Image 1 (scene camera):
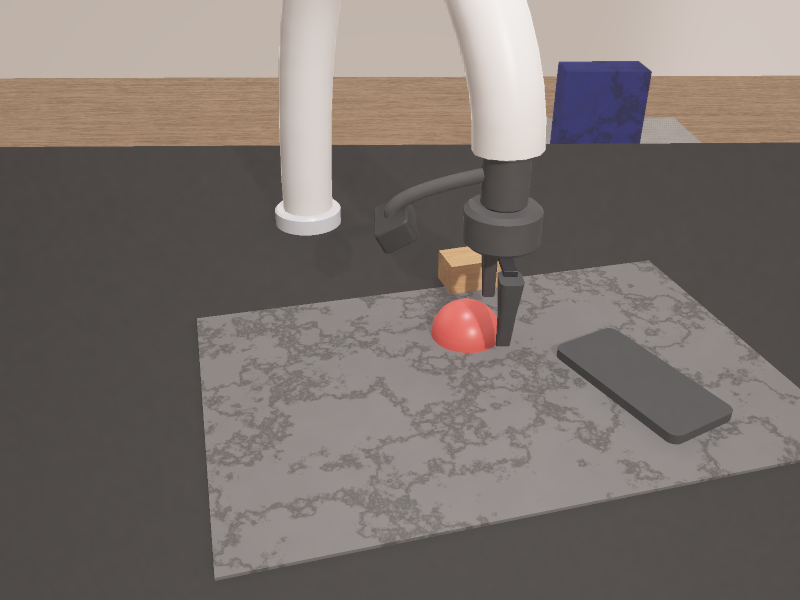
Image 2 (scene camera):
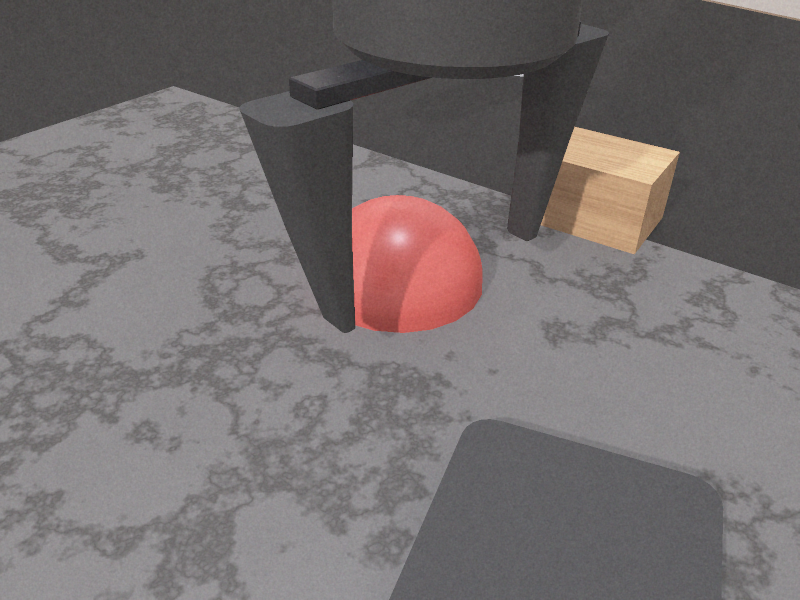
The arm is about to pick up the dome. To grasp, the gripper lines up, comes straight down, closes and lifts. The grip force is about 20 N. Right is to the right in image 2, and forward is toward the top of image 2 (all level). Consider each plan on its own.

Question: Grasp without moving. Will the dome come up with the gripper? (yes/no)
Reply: no

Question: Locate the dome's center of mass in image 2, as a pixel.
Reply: (398, 253)

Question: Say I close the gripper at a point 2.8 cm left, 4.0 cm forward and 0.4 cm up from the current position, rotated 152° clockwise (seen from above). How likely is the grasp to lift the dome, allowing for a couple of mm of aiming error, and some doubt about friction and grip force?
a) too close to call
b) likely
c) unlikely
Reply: c
